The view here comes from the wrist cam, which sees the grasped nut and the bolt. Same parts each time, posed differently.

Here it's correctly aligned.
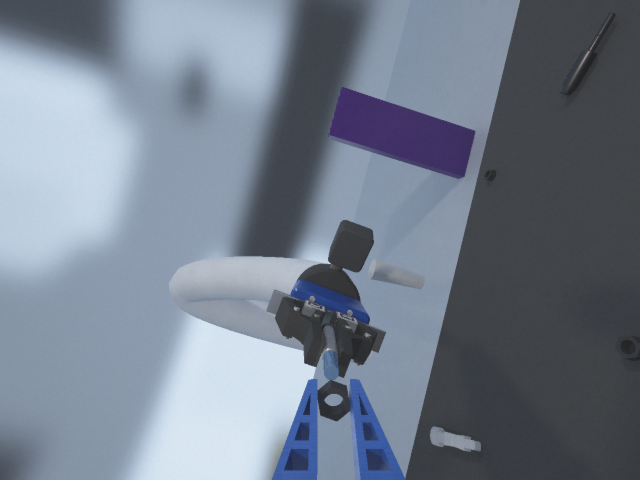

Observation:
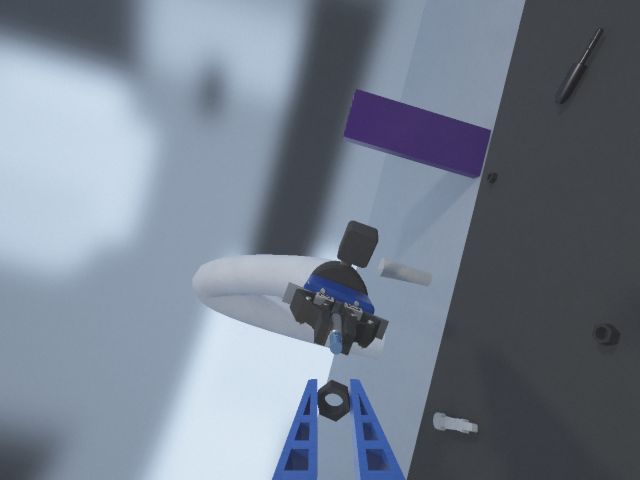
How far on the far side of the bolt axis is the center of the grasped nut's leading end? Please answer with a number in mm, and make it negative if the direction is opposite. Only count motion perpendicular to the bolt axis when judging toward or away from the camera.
1.0
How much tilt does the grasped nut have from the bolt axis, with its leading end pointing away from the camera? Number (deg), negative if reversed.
0
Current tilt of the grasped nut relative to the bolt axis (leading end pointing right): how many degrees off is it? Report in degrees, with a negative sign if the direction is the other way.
4
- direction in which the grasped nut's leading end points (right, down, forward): [0.12, -0.01, 0.99]

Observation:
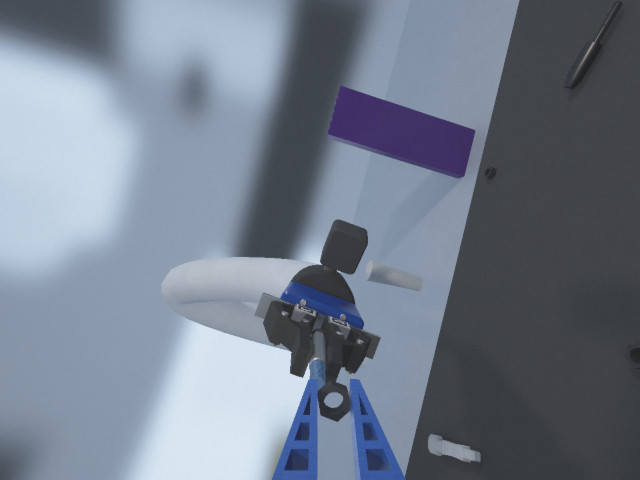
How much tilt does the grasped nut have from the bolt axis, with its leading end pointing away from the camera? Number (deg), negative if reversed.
7
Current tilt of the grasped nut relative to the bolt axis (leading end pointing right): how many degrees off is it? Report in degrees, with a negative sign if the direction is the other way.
-2
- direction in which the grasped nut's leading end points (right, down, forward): [-0.03, 0.12, 0.99]

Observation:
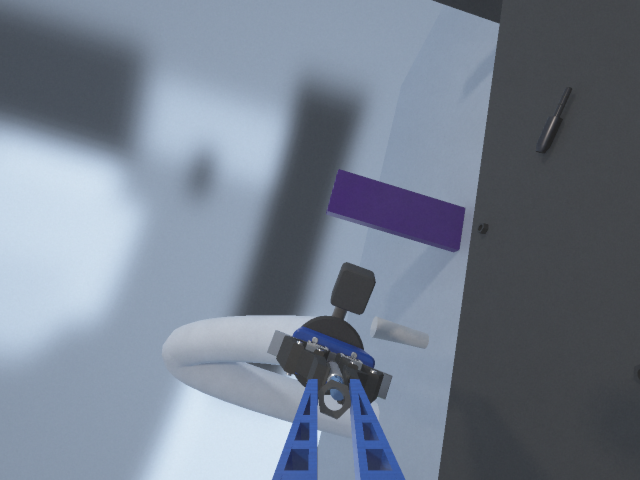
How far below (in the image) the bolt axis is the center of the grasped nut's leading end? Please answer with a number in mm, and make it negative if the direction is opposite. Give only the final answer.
-0.9
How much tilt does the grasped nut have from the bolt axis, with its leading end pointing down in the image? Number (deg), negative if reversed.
18
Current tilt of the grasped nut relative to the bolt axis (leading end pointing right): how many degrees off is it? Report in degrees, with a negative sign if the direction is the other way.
0
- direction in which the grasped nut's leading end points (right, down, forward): [-0.01, 0.51, 0.86]

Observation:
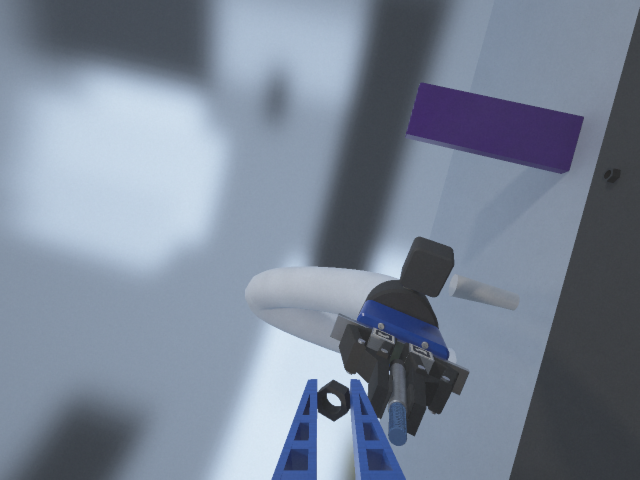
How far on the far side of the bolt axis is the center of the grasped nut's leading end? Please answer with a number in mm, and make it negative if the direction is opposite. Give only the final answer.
-10.3
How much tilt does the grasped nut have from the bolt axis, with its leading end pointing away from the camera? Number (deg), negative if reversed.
-2
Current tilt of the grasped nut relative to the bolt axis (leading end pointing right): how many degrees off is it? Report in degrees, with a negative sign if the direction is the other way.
7
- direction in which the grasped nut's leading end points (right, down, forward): [0.35, -0.02, 0.94]

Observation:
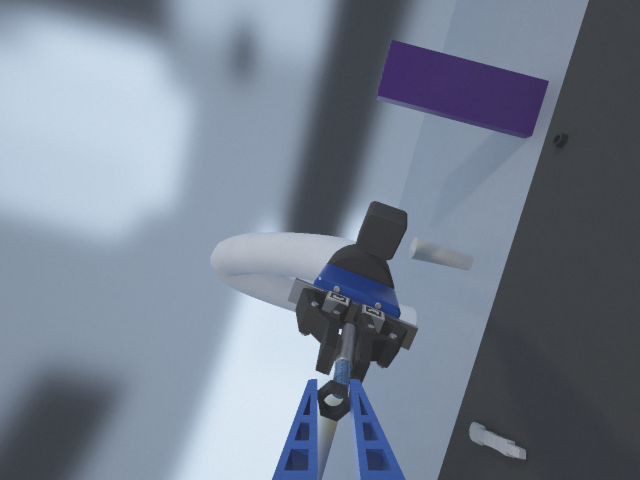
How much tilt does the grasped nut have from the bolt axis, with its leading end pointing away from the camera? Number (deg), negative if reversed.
7
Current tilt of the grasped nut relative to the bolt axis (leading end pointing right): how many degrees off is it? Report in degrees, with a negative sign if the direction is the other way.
-8
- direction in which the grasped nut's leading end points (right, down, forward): [0.00, -0.01, 1.00]

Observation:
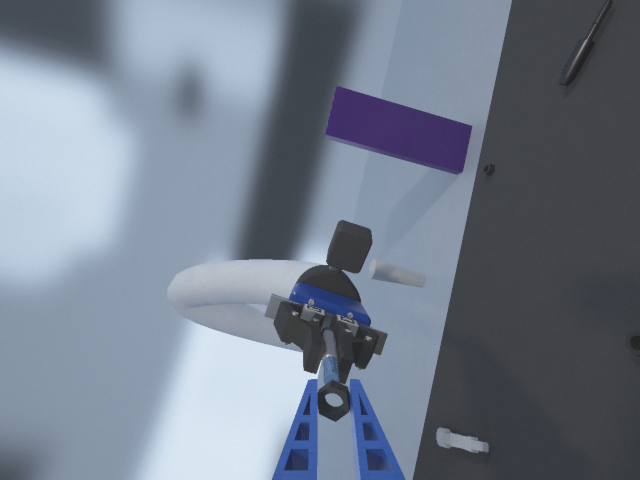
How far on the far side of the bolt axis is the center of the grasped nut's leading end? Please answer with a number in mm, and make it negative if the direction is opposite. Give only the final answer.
-1.0
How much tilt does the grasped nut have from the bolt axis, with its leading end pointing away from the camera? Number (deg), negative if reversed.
3
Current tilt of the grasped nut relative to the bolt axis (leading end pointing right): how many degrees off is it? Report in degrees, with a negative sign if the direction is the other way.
10
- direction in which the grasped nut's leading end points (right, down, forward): [0.18, 0.02, 0.98]

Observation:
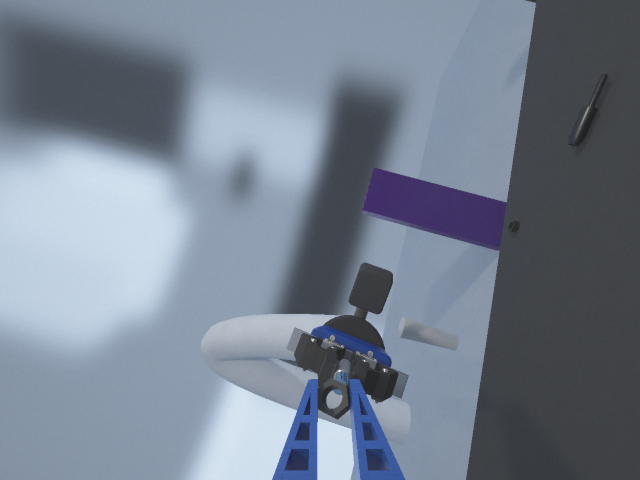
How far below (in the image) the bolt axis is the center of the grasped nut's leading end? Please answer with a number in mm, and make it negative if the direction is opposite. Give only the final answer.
-0.3
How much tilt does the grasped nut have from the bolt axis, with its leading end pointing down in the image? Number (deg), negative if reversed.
23
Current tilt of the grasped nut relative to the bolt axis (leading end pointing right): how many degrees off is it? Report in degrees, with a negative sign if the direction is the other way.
11
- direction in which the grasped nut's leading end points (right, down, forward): [0.28, 0.58, 0.76]
